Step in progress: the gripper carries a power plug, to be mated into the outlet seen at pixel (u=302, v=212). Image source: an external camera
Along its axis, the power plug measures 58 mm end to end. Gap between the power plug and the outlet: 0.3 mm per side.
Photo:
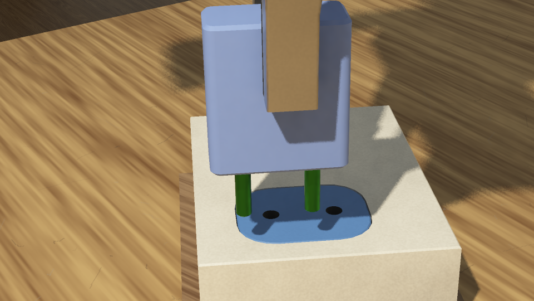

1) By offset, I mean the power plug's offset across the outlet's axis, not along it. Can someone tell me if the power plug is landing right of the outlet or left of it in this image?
It's landing left of it.

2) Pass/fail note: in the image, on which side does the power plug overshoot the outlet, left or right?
Left

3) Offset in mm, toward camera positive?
18 mm
